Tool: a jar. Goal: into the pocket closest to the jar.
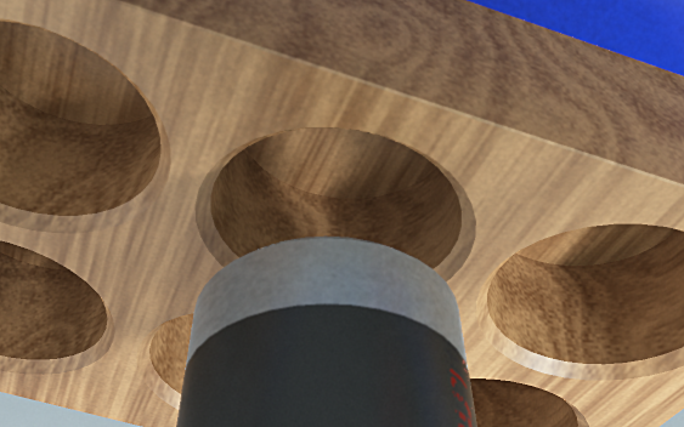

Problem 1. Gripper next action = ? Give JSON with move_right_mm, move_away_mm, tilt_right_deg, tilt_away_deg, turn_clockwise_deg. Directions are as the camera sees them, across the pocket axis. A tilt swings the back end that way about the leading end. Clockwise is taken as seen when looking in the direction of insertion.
{"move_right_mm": -0.1, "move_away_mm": -3.9, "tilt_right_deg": -5, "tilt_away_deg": 1, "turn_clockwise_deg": 0}
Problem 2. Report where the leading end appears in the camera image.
[326, 311]
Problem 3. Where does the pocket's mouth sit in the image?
[333, 228]
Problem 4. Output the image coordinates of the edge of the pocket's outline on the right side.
[461, 241]
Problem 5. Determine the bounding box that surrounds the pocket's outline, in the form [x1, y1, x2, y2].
[208, 137, 462, 303]
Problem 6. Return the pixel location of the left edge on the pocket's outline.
[208, 216]
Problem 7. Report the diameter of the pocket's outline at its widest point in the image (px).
255 px
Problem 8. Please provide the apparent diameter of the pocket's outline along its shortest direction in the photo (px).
164 px
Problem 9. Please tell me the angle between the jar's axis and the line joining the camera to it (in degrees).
55.7°
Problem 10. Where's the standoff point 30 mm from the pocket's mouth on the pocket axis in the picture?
[316, 417]
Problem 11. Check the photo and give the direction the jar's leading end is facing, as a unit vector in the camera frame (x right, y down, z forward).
[0.00, -0.61, 0.79]
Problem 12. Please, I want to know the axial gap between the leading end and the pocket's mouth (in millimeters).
12.2 mm
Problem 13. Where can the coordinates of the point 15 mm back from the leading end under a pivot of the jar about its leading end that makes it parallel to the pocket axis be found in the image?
[317, 411]
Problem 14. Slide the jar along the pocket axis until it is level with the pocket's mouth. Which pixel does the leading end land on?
[333, 244]
